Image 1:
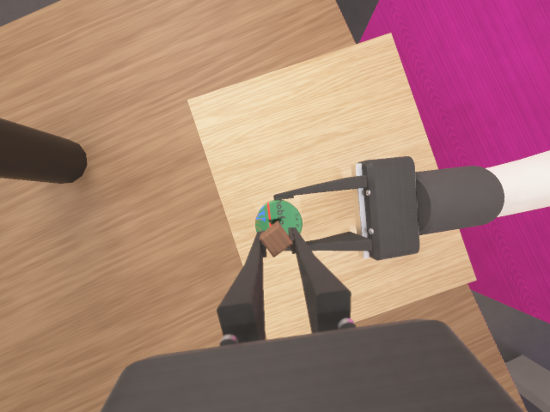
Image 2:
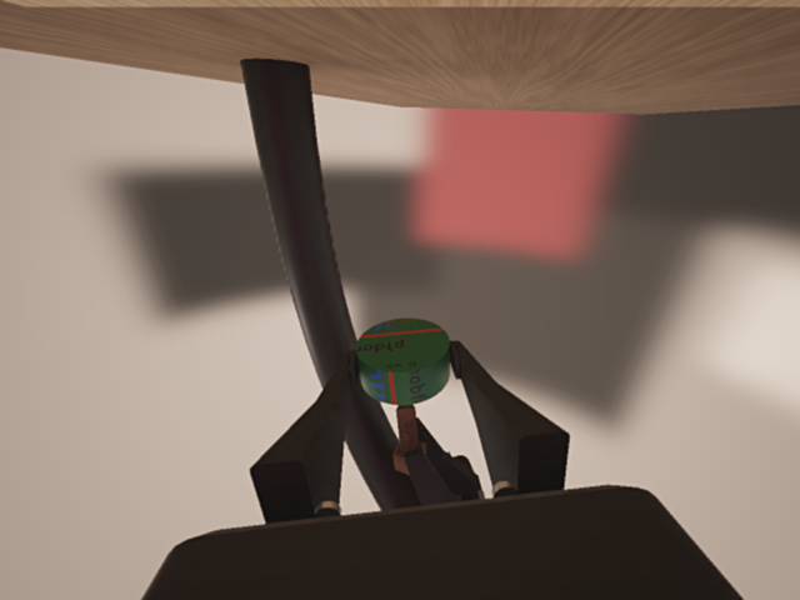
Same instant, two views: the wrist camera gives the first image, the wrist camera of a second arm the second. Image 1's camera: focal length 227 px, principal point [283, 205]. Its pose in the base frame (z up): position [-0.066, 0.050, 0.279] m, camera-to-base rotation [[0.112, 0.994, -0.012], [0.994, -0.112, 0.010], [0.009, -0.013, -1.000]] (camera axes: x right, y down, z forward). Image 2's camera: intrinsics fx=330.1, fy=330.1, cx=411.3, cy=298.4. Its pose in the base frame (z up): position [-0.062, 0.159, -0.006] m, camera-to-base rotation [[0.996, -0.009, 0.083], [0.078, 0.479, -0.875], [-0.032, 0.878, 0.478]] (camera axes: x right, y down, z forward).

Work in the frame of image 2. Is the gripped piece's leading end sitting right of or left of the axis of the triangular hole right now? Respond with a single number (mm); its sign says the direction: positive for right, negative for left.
-0.1
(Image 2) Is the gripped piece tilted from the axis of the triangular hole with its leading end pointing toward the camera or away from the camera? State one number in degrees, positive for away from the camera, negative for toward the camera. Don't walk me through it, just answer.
0.0
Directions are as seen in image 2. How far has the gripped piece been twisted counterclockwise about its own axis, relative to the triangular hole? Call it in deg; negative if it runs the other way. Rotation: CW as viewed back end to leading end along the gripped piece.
29.6
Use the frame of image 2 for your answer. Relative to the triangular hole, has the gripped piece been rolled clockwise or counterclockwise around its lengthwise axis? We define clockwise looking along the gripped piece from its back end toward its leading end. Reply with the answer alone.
counterclockwise
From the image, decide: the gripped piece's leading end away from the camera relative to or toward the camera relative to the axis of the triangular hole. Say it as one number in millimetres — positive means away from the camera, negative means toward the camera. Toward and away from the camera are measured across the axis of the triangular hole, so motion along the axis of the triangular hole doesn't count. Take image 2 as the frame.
0.5
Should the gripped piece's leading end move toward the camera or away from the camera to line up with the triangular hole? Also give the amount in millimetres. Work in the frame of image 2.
toward, 0.5 mm
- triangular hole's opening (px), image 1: [275, 223]
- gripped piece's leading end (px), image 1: [275, 227]
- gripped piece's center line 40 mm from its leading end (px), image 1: [276, 240]
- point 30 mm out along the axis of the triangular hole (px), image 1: [276, 229]
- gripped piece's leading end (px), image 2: [405, 404]
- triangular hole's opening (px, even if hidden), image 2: [402, 370]
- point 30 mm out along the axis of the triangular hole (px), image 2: [406, 418]
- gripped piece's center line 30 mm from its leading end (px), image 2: [409, 447]
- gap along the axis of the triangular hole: 20.9 mm
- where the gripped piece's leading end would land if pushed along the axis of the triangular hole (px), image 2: [401, 370]
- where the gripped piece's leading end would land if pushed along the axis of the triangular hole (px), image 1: [274, 223]
